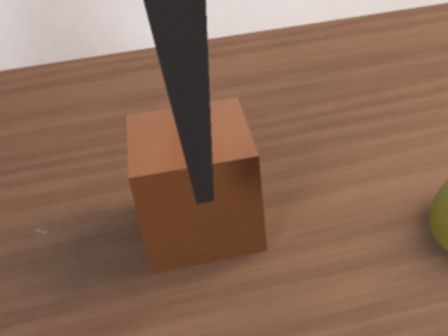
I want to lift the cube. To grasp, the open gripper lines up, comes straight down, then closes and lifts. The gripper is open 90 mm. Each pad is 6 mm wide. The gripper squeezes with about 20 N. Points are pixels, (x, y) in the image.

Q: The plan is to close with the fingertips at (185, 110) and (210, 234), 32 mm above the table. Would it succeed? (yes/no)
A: yes
